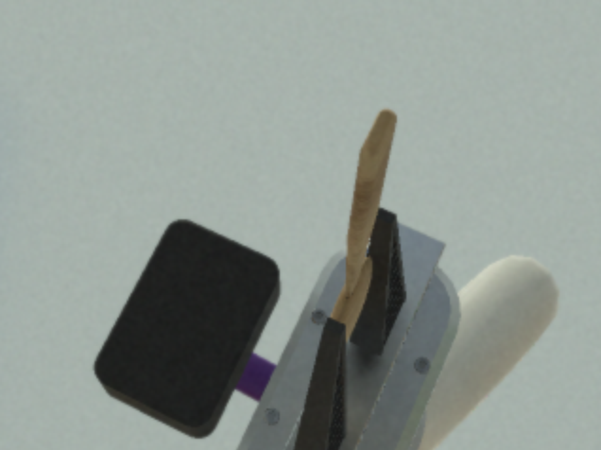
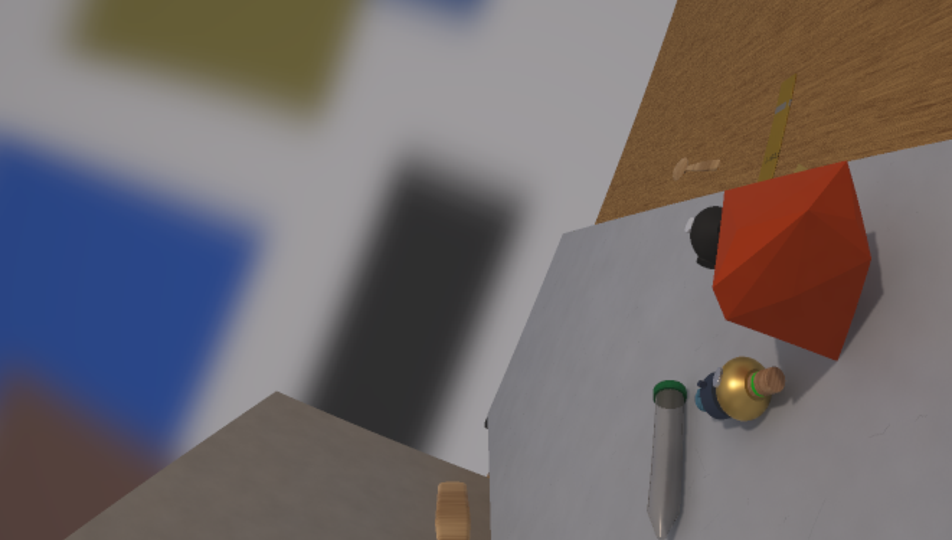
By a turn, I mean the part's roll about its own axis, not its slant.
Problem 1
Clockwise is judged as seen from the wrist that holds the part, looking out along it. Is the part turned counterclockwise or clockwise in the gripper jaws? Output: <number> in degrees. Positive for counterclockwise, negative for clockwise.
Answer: 0
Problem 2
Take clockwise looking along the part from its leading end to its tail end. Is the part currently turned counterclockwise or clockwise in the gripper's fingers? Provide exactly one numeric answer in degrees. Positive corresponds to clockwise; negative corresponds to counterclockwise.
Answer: 0
